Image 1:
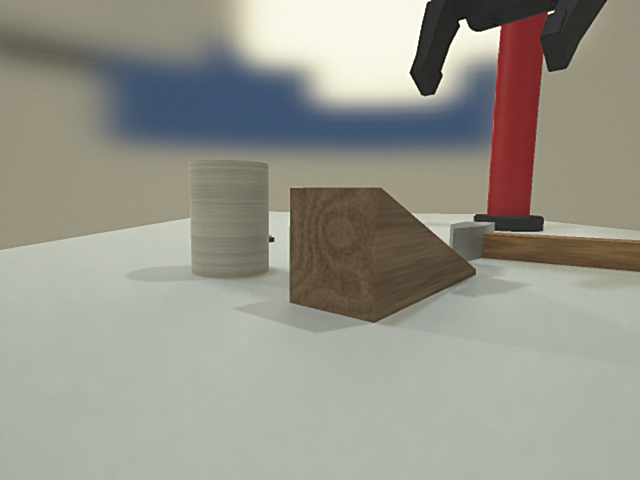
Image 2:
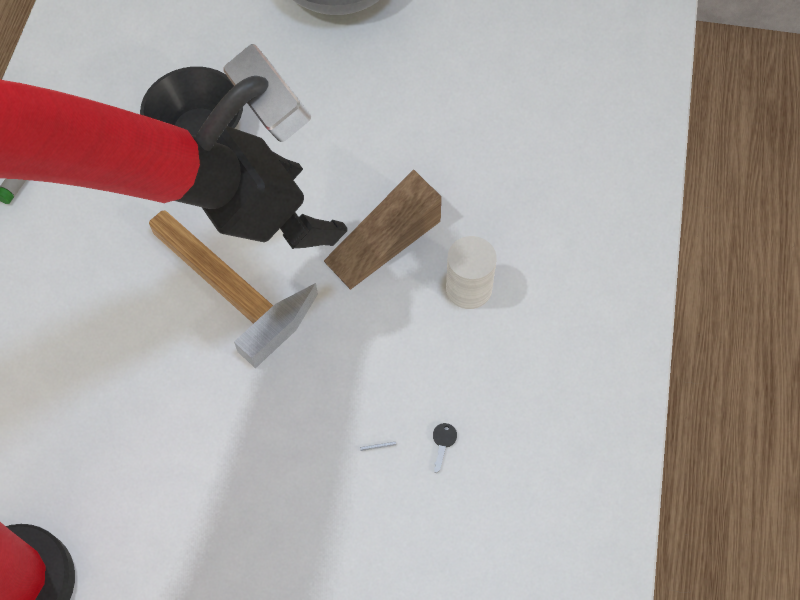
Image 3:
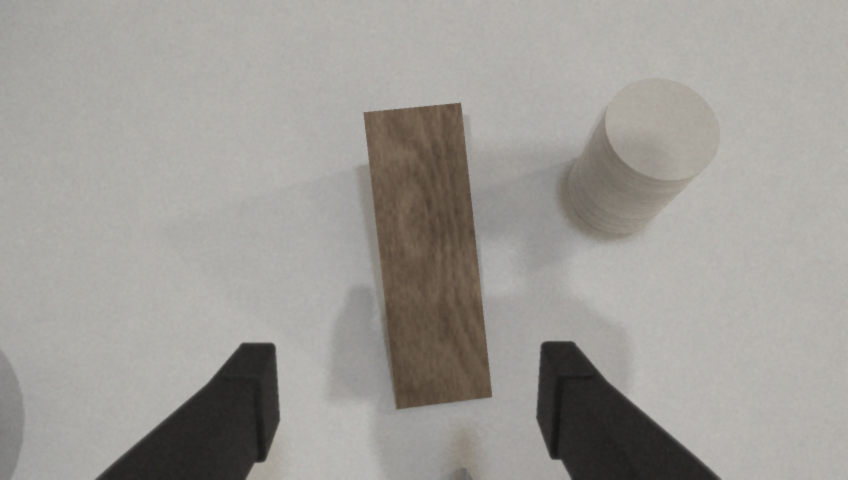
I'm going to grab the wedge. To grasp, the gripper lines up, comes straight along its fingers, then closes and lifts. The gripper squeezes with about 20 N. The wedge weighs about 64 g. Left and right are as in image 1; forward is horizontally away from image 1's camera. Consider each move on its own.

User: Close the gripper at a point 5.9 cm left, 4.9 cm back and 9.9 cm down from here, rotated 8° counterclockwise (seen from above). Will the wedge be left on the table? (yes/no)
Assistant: no

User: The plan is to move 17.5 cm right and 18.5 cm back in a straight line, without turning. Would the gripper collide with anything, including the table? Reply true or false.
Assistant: false

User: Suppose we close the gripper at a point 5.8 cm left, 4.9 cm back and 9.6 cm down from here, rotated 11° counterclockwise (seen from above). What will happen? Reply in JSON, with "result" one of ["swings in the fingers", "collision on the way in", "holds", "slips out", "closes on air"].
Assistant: {"result": "holds"}

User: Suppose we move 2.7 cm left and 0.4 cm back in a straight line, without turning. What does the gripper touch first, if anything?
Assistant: Nothing

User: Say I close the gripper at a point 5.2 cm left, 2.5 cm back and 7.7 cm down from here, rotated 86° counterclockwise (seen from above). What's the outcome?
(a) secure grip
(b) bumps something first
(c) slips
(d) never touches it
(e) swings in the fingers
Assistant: b

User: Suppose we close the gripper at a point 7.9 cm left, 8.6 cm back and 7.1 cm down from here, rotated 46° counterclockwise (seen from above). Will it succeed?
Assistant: No.

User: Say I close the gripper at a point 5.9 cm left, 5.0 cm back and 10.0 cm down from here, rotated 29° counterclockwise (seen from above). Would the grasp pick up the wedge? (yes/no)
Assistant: yes

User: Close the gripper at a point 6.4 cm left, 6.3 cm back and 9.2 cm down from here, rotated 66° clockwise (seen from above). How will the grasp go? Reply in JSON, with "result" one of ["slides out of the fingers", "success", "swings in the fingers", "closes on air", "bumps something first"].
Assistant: {"result": "bumps something first"}

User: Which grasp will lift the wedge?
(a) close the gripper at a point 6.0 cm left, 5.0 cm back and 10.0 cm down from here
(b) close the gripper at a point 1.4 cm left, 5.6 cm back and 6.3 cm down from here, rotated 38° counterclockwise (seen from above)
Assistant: (a)

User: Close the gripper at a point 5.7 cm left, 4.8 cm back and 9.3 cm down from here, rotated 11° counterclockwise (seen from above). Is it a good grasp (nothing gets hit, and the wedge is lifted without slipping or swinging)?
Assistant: Yes

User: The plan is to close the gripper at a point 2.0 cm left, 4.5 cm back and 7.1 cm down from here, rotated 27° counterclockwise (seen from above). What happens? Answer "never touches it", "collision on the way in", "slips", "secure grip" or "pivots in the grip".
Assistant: never touches it

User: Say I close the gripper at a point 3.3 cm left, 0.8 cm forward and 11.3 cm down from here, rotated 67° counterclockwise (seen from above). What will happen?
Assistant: A finger hits the hammer on the way in.
